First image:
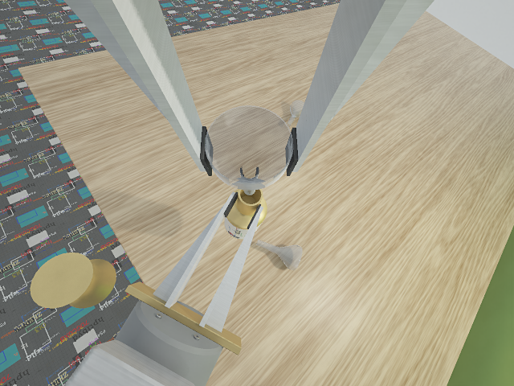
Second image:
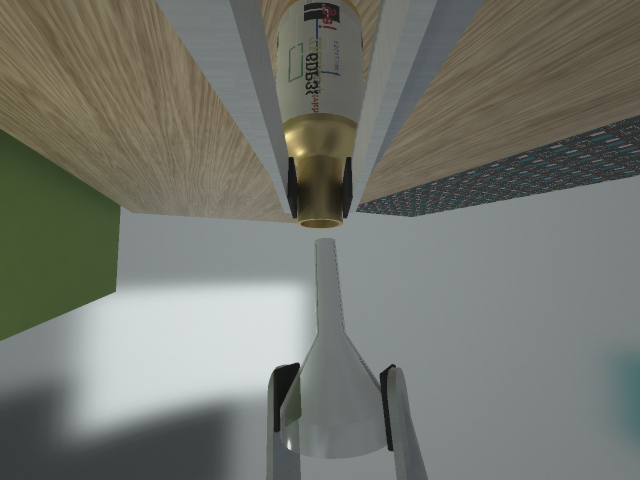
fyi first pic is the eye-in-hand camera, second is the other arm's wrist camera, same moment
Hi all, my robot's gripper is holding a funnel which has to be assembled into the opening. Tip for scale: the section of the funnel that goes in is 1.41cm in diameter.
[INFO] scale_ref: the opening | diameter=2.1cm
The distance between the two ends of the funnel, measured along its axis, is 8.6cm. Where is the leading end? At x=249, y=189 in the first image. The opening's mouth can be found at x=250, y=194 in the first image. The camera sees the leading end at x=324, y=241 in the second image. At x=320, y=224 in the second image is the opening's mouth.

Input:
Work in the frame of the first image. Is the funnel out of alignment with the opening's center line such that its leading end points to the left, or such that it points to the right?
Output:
right
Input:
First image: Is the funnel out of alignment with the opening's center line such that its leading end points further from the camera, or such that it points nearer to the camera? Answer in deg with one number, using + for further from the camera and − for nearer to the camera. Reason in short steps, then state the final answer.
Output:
If it were straight, the funnel would be seen about 24° from end-on
It's seen about 18° from end-on
Its tail end leans 24 - 18 = 6° nearer to the camera, so its leading end points further from the camera
Answer: 6
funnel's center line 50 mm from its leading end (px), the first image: x=249, y=168
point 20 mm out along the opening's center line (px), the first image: x=253, y=185
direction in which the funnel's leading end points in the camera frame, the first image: [-0.03, 0.29, 0.96]
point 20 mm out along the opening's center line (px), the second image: x=320, y=261
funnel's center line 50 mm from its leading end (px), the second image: x=331, y=341
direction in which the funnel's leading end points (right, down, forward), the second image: [-0.06, -0.96, 0.29]
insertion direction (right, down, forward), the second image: [0.00, -0.99, 0.16]
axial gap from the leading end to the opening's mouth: 9.2 mm
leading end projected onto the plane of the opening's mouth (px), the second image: x=324, y=224
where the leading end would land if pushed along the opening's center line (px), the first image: x=248, y=193
